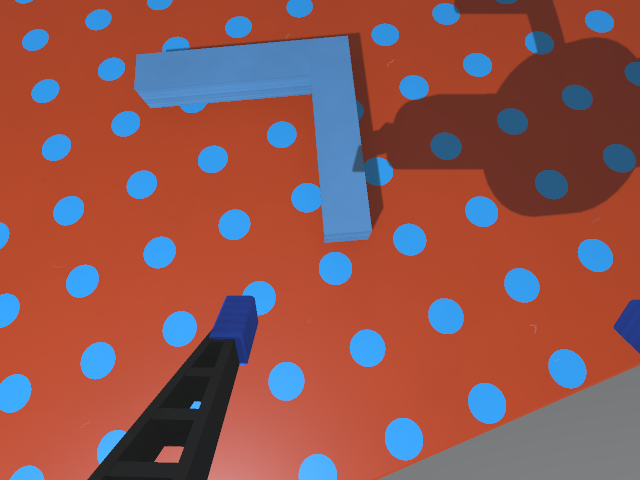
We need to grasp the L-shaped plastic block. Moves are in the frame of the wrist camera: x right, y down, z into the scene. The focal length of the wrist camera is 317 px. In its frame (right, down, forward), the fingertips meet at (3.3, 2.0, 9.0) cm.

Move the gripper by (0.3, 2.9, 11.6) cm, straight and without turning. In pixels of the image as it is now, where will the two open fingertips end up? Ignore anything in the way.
(297, 315) and (455, 317)

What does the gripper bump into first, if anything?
The table
